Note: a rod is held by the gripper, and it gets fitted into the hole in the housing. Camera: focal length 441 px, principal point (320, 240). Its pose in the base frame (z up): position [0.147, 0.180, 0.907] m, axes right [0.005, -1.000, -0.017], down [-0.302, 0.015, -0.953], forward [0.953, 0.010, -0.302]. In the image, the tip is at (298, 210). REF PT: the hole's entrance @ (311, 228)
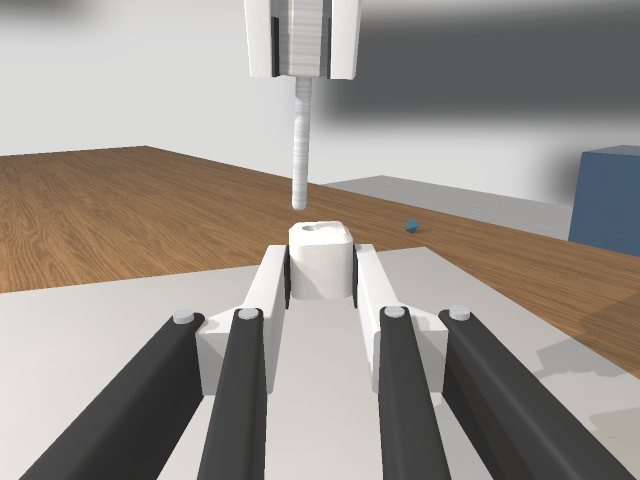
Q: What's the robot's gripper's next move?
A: Swing the rod's rear end 4° to the left and 6° further from the camera, pivoting on its tip. Shift the rod 4.1 mm to the right and 0.7 mm further from the camera. Then push it straight in.

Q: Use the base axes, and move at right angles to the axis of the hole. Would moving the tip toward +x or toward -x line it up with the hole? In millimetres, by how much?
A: +x, 0.9 mm

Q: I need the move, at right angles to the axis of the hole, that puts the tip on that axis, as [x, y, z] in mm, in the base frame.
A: [0.9, -4.0, 0.0]

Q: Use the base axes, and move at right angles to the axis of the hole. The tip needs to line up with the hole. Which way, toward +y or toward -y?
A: -y

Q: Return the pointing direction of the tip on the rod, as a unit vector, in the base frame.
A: [0.11, 0.07, -0.99]
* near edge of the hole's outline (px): (311, 230)
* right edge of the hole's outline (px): (320, 227)
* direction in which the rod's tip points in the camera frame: [-0.06, 0.91, 0.41]

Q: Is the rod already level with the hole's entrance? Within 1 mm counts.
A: no
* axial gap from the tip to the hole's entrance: 6.6 mm
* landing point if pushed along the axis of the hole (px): (299, 229)
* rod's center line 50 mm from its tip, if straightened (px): (294, 50)
